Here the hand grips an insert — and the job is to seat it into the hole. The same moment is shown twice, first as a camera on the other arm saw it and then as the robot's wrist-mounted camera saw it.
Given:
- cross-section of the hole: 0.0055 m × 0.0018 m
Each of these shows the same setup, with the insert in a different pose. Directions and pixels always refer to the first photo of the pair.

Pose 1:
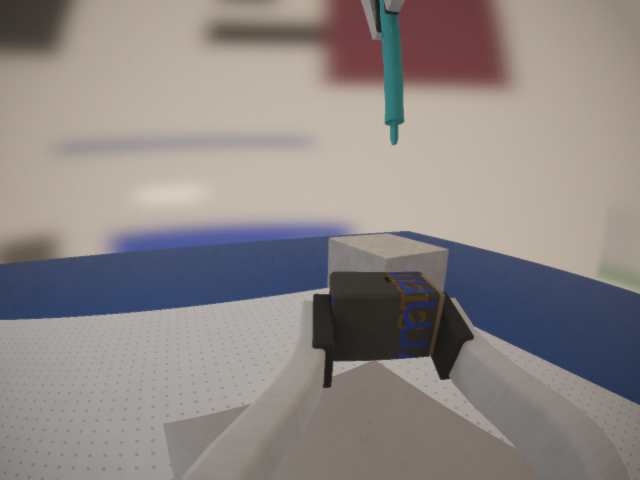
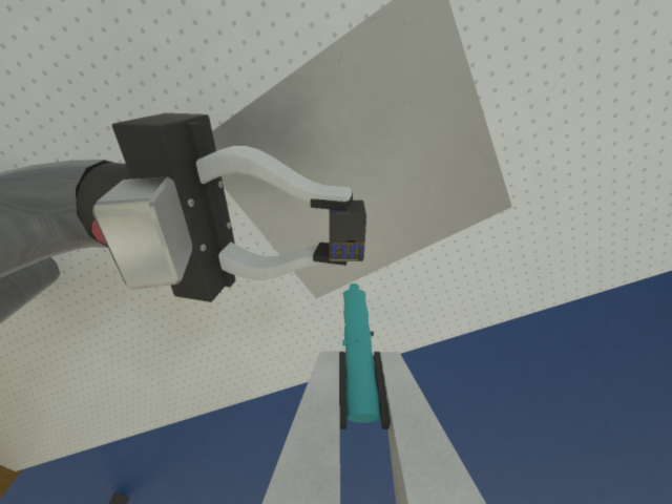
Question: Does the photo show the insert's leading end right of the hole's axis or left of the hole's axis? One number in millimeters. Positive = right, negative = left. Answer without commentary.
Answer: 0
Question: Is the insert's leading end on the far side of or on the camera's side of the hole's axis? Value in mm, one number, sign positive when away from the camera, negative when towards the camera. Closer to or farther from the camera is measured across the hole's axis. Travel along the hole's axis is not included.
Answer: 0
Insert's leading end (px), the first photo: (394, 144)

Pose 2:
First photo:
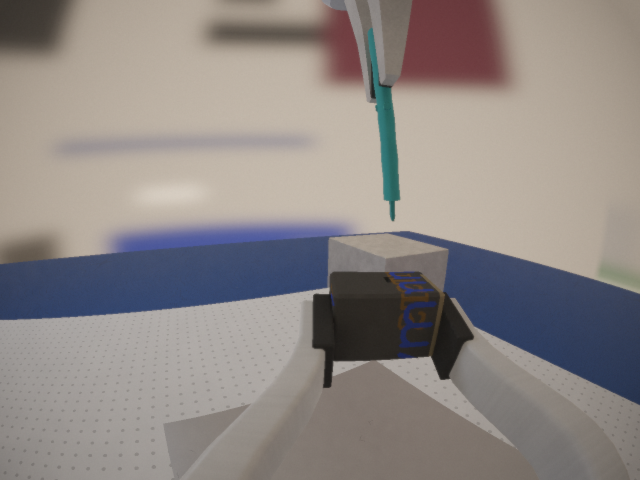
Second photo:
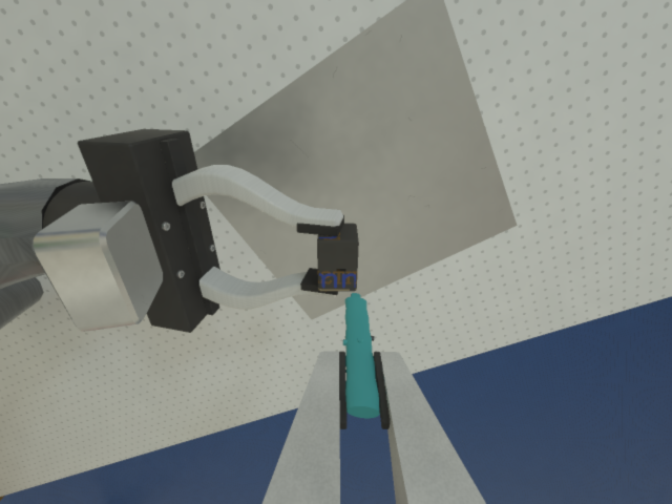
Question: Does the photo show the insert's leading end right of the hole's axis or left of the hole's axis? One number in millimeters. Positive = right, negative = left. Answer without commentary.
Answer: 0
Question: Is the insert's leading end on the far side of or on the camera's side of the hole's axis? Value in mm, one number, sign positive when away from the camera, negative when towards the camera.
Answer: 8
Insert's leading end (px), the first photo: (392, 220)

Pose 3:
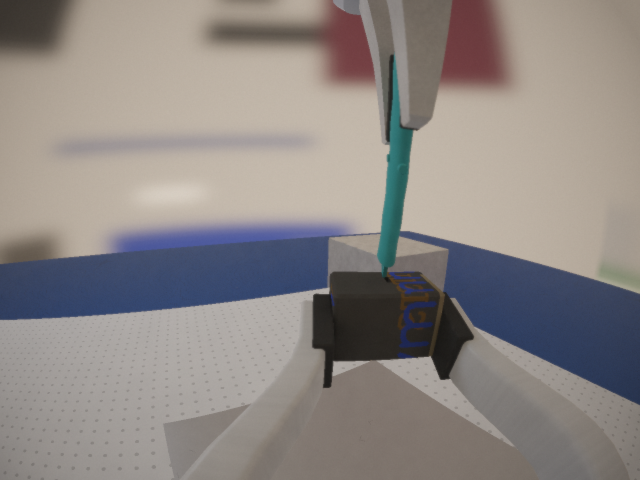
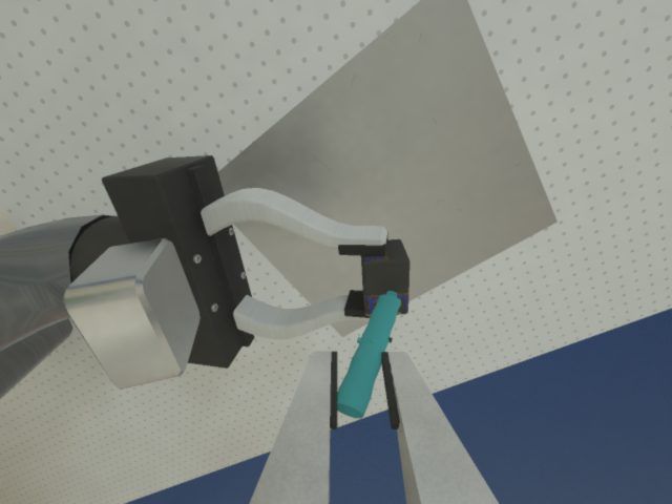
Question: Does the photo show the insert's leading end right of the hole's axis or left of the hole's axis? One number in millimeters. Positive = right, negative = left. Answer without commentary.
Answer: -2
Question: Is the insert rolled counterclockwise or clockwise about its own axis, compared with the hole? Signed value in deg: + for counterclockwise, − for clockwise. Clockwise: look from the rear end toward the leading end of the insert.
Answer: -5
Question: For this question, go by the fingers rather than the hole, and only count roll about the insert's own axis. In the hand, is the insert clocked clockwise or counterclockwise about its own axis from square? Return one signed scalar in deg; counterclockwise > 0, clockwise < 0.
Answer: 0
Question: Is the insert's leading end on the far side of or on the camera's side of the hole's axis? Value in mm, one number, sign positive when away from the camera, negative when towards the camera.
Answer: 0
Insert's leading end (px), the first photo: (383, 274)

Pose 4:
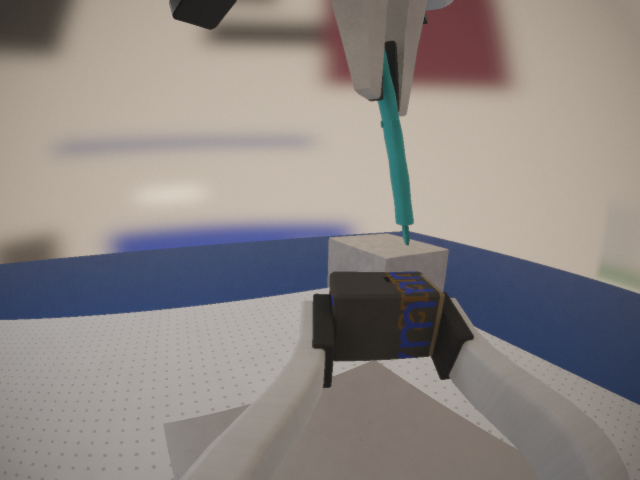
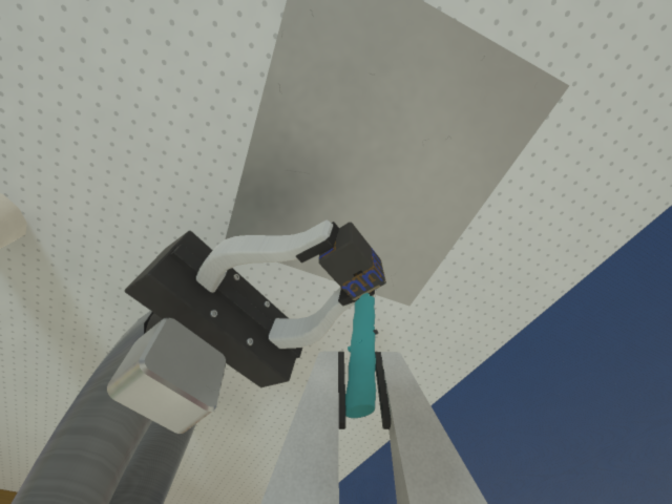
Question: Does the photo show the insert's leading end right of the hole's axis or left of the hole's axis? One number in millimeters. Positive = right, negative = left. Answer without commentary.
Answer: 5
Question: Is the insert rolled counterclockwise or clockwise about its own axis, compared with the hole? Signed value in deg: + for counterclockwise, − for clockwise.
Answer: -6
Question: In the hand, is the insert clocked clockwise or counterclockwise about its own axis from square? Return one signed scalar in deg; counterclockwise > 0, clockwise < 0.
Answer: 30
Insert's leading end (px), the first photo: (406, 244)

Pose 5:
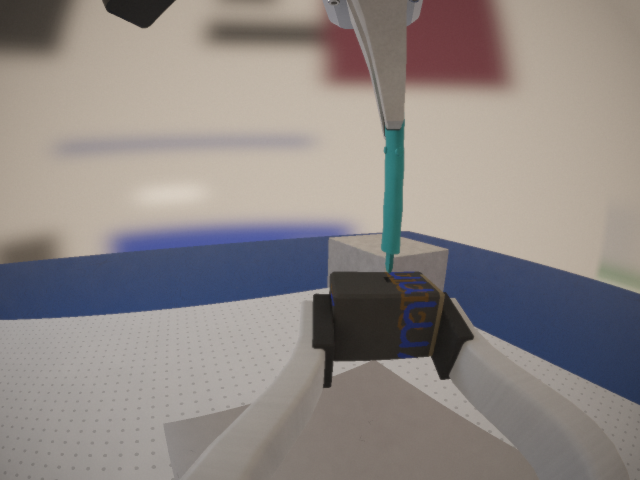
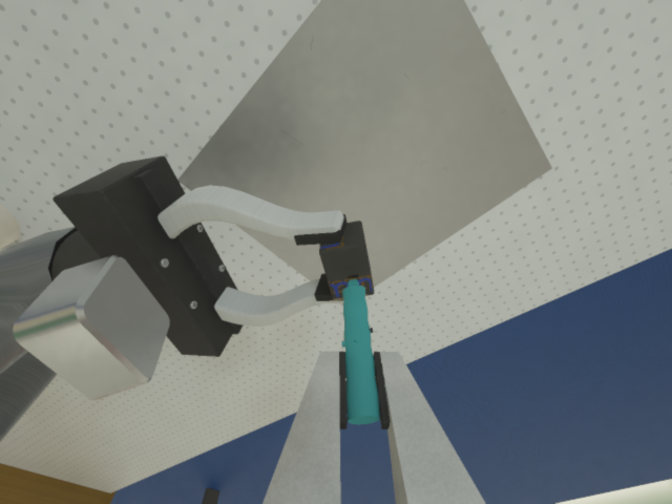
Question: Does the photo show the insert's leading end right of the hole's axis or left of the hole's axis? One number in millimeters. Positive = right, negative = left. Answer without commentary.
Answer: 0
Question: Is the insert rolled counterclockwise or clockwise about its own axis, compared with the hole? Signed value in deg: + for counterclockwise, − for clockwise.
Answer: 0
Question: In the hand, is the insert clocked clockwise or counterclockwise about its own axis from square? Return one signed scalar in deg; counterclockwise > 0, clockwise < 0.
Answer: 12
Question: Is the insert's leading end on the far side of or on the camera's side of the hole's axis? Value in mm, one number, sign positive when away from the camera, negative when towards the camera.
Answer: 0
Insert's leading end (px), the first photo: (388, 271)

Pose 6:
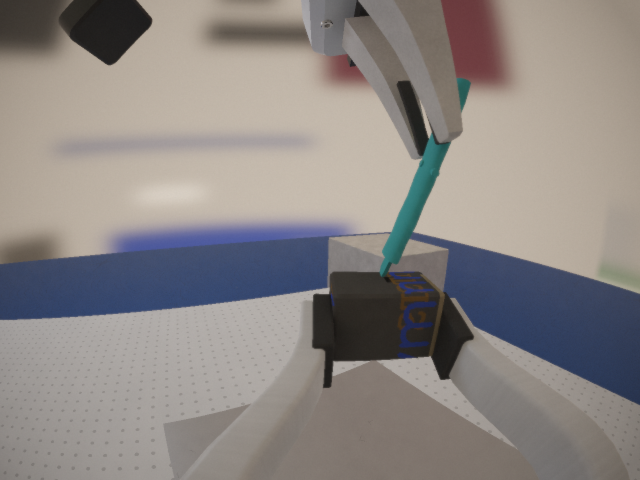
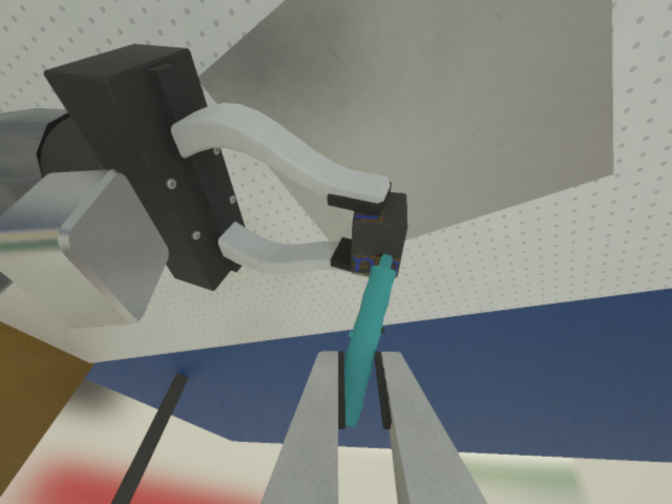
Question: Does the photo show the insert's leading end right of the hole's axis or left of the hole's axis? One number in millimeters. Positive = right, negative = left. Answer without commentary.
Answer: -2
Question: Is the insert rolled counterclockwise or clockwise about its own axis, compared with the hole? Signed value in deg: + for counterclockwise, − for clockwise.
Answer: 0
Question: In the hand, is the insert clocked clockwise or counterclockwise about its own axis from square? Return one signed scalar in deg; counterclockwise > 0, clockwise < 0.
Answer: 5
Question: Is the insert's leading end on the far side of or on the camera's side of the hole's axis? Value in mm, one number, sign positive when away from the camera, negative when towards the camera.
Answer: 2
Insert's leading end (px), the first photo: (381, 274)
